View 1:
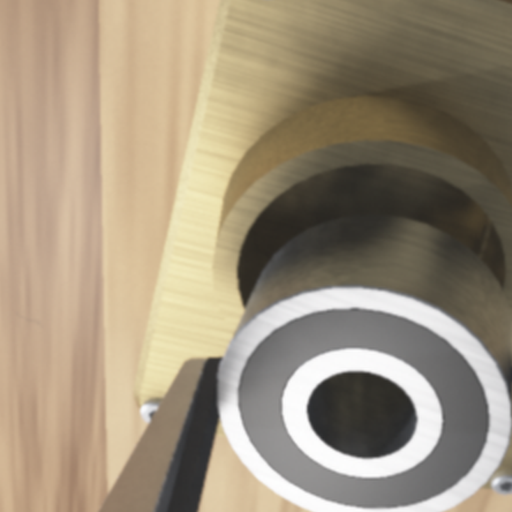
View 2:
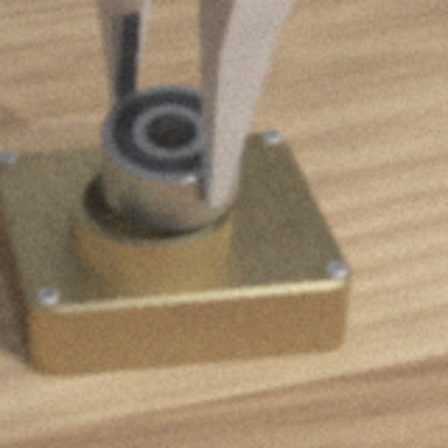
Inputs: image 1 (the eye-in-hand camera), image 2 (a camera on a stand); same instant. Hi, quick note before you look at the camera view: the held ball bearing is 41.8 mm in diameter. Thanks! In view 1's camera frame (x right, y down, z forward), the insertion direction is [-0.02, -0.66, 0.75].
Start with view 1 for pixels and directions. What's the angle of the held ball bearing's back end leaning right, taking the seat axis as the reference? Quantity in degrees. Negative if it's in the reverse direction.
-8.8
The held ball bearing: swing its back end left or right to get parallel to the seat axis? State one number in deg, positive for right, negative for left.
8.8
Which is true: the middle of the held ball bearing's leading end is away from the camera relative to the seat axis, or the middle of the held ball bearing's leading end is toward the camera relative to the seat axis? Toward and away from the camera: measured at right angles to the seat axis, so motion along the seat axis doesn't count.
away
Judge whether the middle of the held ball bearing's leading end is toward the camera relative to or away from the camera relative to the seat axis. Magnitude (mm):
away, 7.2 mm
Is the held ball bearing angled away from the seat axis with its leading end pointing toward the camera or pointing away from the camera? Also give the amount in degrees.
away, 7.9°
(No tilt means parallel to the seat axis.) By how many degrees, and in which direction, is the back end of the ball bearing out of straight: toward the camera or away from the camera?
7.9°, toward the camera
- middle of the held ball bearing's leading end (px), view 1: (379, 334)
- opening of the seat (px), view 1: (371, 281)
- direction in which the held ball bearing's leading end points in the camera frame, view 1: [0.14, -0.55, 0.82]
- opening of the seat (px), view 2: (150, 200)
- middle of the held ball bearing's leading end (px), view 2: (169, 180)
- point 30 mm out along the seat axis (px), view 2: (154, 116)
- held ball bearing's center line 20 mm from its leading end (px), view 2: (170, 133)
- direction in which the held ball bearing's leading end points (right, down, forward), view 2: [0.07, 0.72, 0.69]
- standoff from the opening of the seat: 4.4 mm
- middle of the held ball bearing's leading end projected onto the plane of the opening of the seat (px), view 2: (169, 192)
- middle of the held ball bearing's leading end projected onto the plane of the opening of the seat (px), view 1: (378, 317)
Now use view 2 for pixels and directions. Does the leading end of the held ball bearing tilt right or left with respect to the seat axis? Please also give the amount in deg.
right, 1.3°
